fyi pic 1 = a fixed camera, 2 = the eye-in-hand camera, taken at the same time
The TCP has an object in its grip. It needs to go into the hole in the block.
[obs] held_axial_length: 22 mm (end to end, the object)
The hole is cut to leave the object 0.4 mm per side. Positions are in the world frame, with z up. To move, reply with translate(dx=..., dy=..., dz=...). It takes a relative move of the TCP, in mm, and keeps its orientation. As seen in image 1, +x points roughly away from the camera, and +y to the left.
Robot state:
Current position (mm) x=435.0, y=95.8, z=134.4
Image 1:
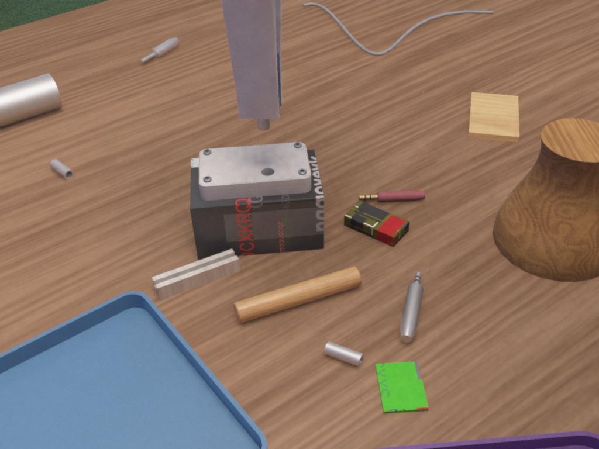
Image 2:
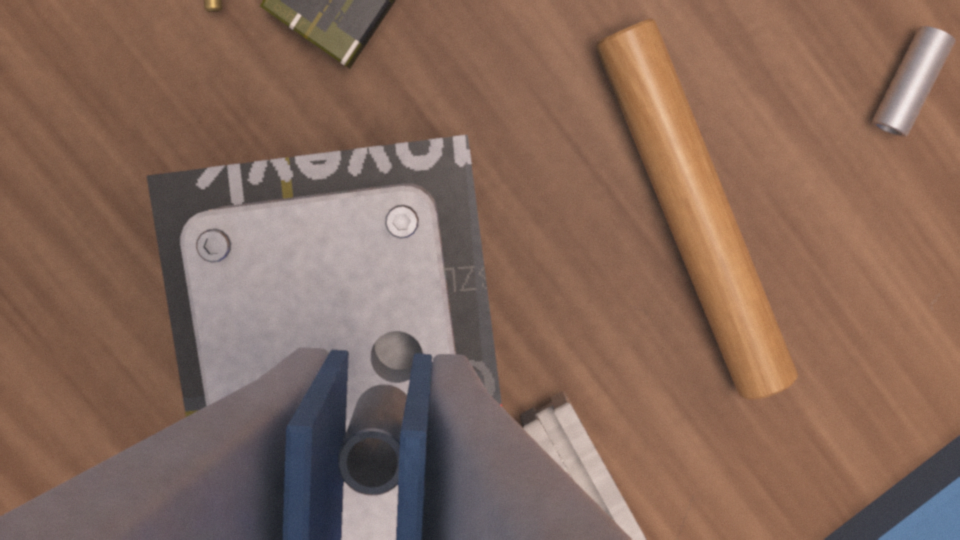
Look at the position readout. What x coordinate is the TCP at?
435.0 mm
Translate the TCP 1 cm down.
translate(dx=0.0, dy=0.0, dz=-10.0)
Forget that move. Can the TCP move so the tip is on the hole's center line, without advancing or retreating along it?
translate(dx=0.0, dy=-0.6, dz=0.0)
